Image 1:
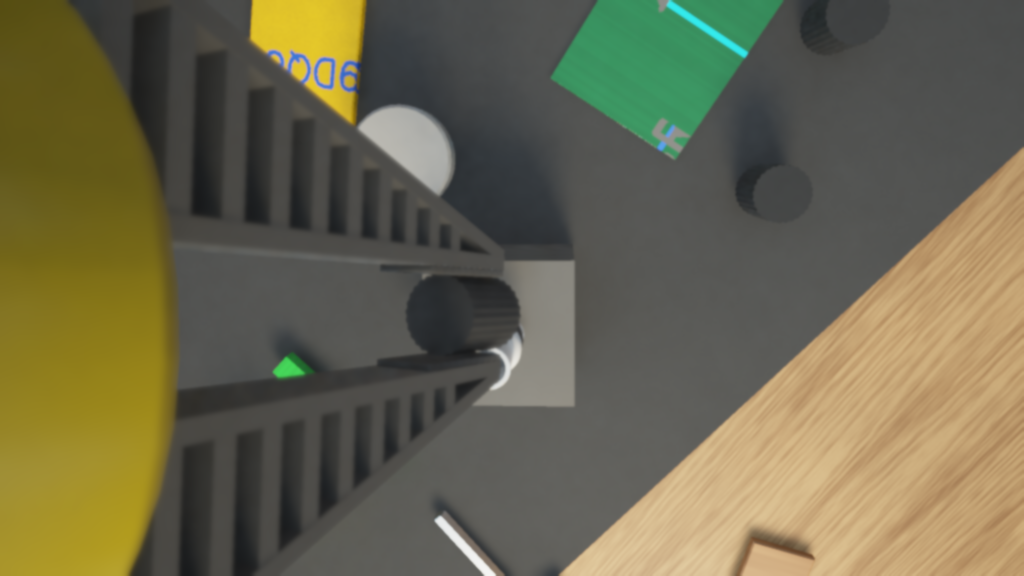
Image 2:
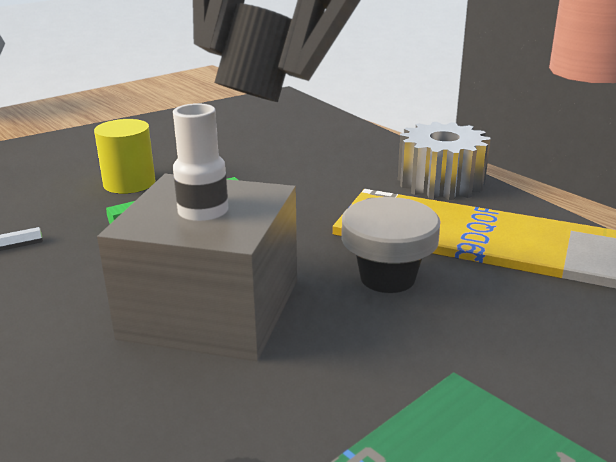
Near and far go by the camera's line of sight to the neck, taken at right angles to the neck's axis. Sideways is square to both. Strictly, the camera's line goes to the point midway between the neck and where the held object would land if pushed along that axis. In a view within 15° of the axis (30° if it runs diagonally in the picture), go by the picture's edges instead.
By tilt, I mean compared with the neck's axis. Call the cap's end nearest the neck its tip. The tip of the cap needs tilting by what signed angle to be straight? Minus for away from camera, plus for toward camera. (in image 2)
-18°
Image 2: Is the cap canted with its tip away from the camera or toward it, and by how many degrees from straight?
Tip toward the camera, 18°
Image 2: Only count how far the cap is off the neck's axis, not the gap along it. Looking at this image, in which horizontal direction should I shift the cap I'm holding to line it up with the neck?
To the left.
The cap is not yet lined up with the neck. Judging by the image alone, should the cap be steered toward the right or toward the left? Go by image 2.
Toward the left
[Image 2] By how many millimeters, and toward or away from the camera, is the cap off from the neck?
8 mm toward the camera.
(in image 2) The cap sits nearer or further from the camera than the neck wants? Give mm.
Nearer, 8 mm.
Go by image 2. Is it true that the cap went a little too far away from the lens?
No
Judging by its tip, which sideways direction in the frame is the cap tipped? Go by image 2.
Left
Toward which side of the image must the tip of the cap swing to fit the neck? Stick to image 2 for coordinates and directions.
Right
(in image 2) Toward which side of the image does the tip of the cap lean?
Left
